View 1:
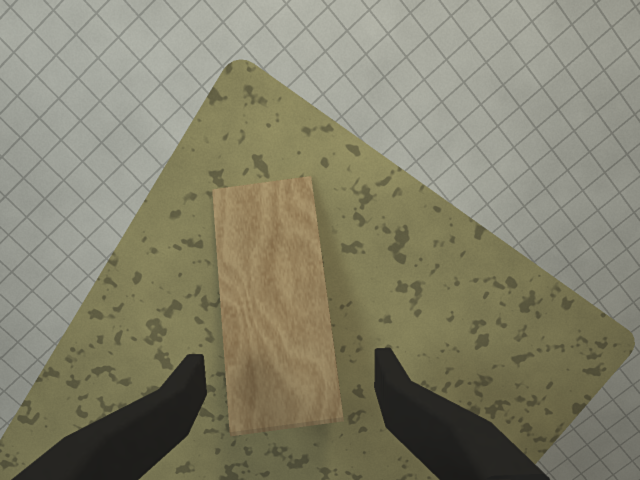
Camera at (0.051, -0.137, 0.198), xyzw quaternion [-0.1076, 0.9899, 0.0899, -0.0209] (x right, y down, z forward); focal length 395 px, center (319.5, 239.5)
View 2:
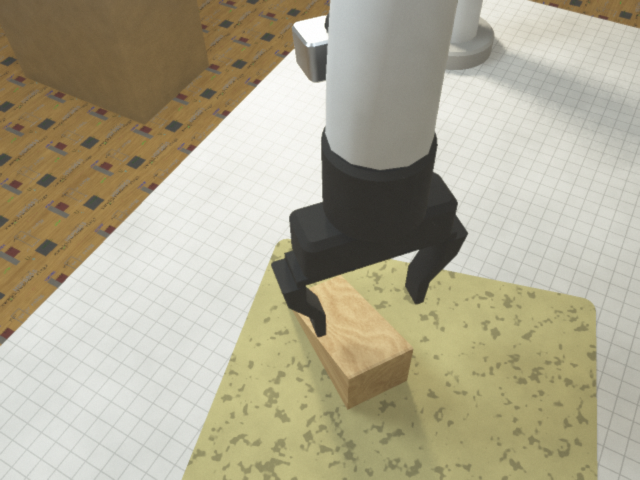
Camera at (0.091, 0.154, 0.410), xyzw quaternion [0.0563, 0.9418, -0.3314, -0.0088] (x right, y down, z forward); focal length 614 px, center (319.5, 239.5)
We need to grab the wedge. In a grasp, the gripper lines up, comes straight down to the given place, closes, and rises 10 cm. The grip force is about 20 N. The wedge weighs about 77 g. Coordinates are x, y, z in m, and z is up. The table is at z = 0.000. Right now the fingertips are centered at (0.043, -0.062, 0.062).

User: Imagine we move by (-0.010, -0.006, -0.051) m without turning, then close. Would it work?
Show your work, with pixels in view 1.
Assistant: Open fingertips: (253, 315) and (380, 311)
Their height above the table: 0.011 m
Way in: a finger hits the wedge at (244, 354).
Answer: No
